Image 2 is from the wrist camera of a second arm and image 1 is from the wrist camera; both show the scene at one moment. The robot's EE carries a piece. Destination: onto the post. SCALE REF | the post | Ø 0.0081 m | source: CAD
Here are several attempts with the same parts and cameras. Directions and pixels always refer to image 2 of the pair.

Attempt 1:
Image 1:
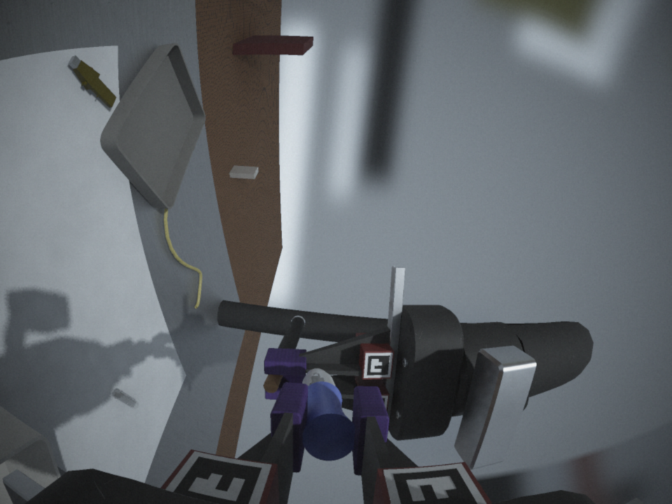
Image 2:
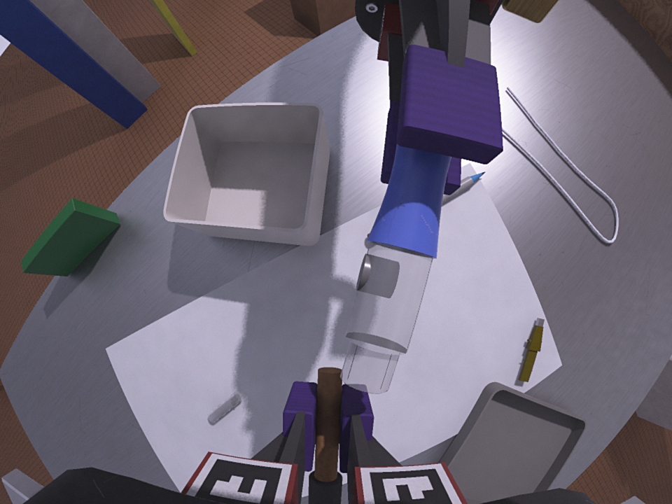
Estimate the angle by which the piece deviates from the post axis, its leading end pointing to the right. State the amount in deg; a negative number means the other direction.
-12

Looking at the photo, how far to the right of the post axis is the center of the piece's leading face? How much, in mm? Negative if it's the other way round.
9.7

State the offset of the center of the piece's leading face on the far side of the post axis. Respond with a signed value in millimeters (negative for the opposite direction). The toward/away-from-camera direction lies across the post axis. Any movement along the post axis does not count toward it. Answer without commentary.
-24.9

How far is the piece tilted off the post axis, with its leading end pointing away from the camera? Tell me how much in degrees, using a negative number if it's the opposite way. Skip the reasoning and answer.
6
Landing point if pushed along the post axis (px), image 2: [363, 396]

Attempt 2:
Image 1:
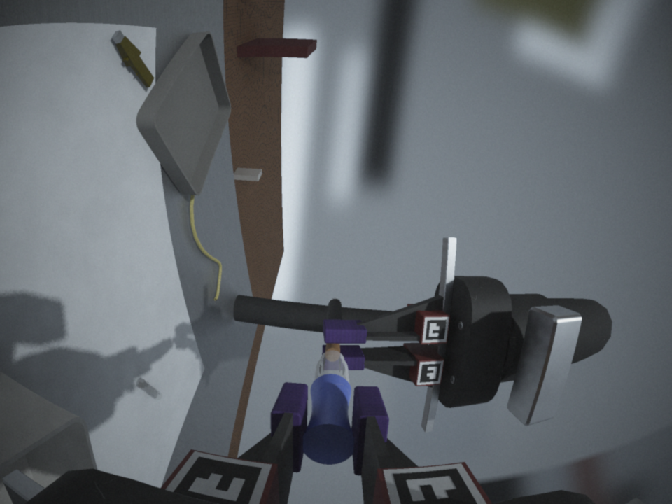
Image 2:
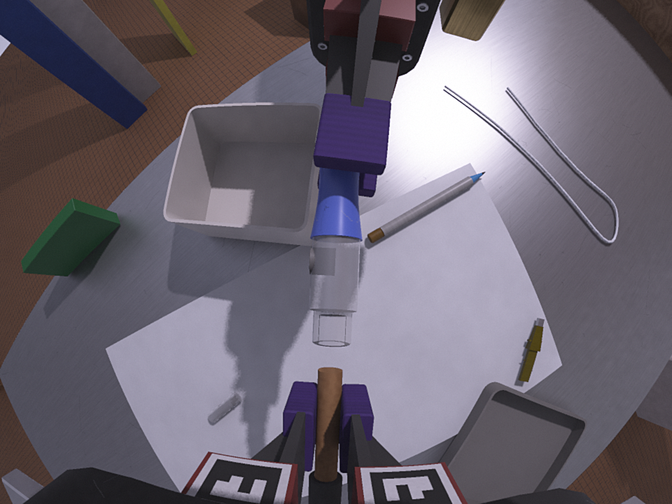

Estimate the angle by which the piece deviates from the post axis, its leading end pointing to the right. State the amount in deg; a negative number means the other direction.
0

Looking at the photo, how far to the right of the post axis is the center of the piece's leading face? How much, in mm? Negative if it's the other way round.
0.0

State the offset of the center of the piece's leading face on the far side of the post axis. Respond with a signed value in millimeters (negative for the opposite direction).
0.0

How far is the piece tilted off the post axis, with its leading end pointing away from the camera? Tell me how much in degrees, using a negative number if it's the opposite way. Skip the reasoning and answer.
0
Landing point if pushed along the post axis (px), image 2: [330, 370]

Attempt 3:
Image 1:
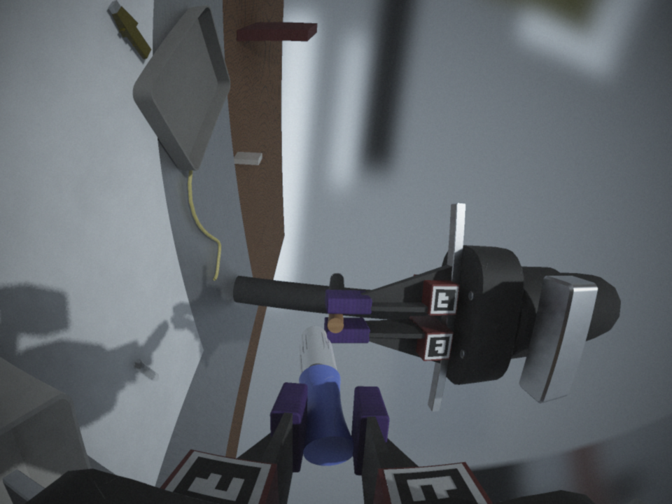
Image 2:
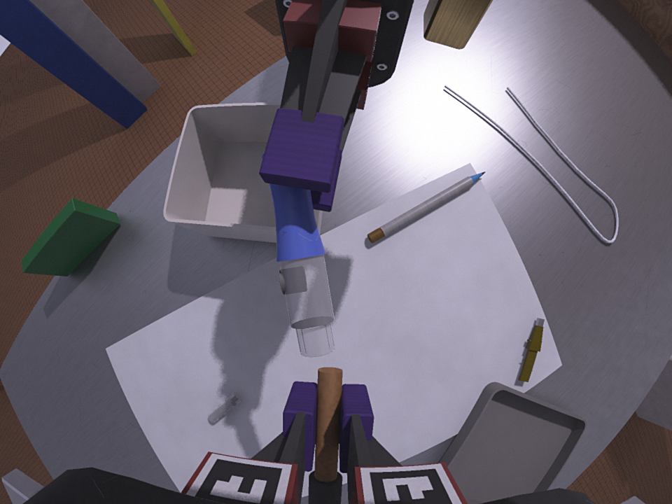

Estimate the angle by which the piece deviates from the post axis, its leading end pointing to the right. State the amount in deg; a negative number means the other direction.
12

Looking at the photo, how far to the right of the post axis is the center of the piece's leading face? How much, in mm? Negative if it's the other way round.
-4.5

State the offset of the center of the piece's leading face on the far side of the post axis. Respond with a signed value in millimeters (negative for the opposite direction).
10.6

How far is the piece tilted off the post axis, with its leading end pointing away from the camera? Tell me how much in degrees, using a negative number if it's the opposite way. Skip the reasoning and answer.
8
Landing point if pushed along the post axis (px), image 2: [317, 362]

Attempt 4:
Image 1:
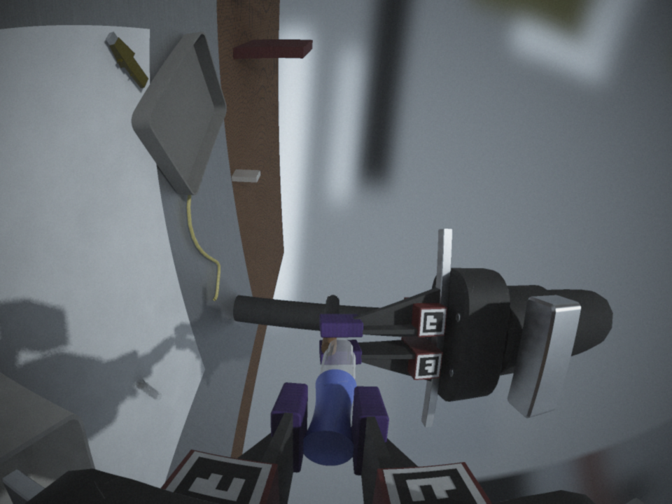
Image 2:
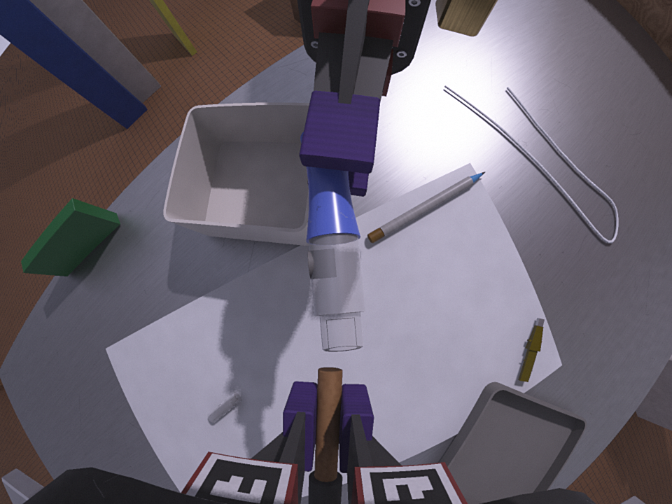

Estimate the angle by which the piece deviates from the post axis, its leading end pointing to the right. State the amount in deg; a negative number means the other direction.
8

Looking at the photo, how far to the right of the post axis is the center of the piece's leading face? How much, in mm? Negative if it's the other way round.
3.6

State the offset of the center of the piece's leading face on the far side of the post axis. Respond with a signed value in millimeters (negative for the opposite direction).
-6.1

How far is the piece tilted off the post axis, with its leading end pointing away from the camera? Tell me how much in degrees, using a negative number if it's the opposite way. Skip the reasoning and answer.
-3
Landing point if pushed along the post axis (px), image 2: [341, 375]
